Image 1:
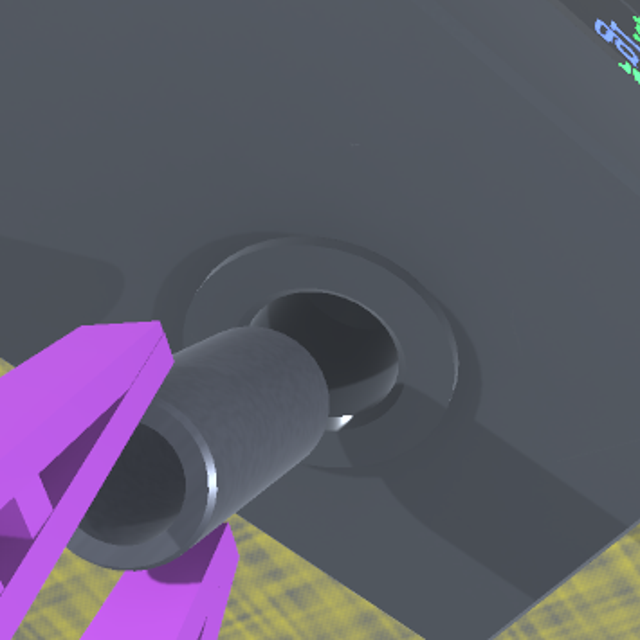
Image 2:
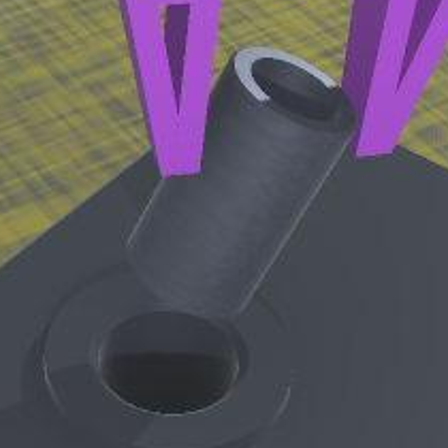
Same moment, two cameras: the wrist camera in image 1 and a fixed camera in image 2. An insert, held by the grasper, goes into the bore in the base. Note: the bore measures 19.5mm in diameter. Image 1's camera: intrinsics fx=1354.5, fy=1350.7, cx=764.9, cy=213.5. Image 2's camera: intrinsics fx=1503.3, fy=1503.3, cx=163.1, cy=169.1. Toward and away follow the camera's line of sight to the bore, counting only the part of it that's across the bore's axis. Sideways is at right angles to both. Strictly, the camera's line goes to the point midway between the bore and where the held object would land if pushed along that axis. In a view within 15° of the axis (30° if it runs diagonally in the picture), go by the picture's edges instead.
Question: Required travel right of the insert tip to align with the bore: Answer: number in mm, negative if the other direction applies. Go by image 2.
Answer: -1.4

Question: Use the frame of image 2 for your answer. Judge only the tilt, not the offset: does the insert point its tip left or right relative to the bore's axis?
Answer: Left

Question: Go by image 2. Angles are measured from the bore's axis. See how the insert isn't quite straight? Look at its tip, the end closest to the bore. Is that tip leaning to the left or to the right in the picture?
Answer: Left

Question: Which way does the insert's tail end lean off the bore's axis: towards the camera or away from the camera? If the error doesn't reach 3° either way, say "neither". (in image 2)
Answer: Away

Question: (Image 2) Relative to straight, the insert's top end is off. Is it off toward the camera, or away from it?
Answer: away

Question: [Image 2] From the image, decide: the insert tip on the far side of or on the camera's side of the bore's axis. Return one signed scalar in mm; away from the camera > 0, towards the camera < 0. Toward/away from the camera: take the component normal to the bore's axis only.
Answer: 4.5
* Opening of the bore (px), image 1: (319, 361)
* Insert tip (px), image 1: (253, 401)
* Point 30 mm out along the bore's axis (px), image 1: (239, 518)
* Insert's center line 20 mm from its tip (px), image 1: (176, 448)
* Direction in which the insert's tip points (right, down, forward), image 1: [0.03, -0.11, 0.99]
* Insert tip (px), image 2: (187, 270)
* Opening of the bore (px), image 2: (169, 354)
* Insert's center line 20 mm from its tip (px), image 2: (254, 159)
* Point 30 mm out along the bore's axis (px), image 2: (184, 188)
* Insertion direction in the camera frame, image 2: [-0.06, 0.77, 0.63]
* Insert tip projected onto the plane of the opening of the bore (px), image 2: (181, 332)
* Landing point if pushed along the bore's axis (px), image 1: (284, 345)
